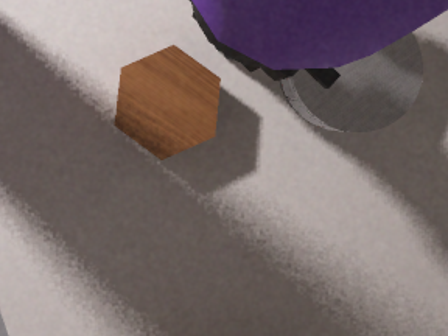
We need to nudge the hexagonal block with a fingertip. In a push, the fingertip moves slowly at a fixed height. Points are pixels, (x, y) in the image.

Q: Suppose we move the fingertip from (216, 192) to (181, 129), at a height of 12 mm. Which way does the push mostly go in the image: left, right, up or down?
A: up

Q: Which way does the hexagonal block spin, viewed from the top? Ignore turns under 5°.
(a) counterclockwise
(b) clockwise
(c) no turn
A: c
